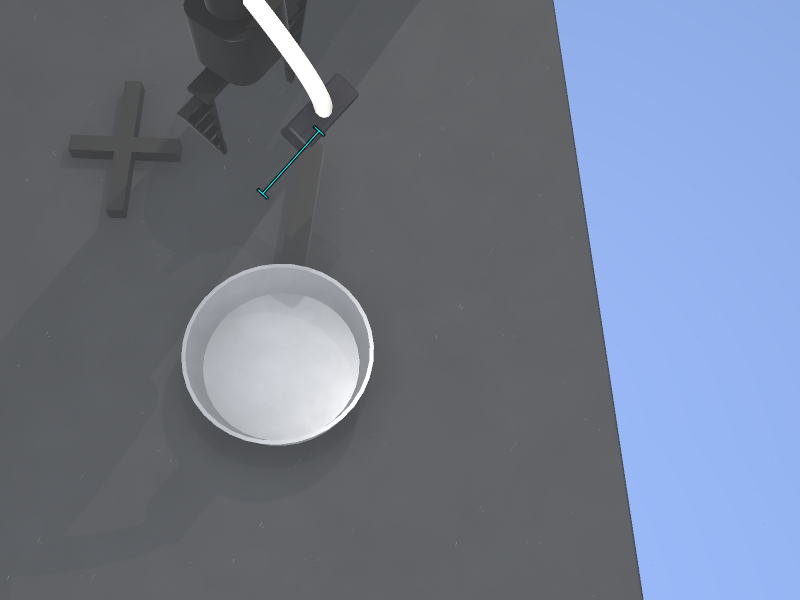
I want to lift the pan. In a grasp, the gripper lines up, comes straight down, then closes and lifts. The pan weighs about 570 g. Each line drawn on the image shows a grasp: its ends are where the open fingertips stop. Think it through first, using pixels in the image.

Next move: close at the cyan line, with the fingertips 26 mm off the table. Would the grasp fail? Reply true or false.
Open fingertips: [262, 193] and [319, 130]
Way in: clear.
The fingers overlap it by 10 mm from their tips.
They only catch its edge, so the first finger pushes it aside.
Answer: true
